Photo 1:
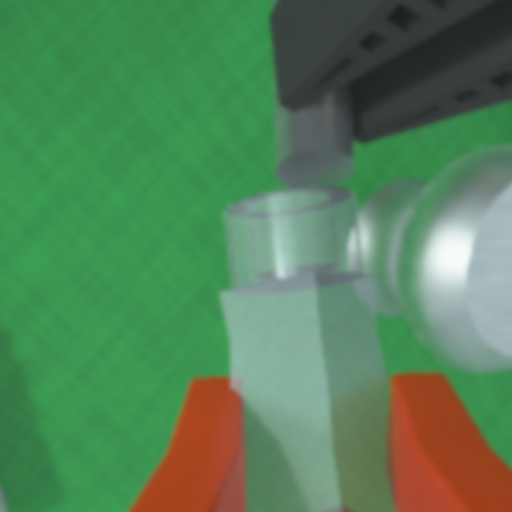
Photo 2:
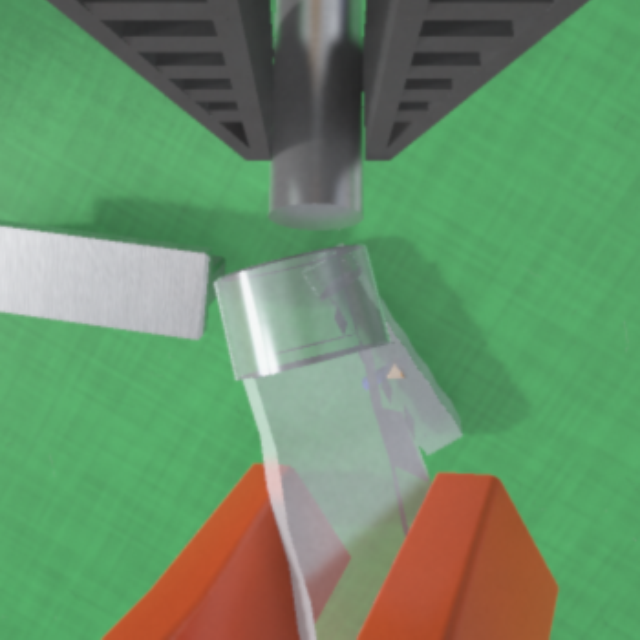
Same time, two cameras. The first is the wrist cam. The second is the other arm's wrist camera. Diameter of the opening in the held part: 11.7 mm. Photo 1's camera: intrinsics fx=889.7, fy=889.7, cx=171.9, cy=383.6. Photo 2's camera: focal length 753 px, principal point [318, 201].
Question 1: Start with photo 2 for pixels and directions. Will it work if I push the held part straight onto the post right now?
No. Swing the held part's back end 15° left and 8° towards the camera, pivoting on its leading end. Shift the held part 2.9 mm right and 2.6 mm towards the camera. Then push it straight on.

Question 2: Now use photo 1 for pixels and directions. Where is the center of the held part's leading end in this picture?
[288, 202]

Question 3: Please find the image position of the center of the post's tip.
[315, 170]

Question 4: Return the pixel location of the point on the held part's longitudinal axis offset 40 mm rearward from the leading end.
[320, 484]

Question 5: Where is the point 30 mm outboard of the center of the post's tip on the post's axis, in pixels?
[323, 371]

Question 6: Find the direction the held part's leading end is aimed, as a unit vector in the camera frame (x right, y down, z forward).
[-0.11, -0.99, 0.02]

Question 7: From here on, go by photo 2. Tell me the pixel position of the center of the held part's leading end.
[290, 263]

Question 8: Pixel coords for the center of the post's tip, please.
[315, 217]

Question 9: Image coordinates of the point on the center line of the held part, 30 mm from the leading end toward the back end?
[351, 521]

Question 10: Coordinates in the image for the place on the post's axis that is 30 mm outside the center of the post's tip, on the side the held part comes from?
[311, 489]

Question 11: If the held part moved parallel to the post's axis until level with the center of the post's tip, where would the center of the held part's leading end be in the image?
[291, 223]

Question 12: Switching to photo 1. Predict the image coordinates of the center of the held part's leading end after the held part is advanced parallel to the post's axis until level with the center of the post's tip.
[287, 170]

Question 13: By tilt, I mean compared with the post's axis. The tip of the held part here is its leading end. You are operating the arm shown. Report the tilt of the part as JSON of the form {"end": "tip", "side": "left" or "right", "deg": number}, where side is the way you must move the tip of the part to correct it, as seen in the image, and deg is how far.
{"end": "tip", "side": "right", "deg": 4}
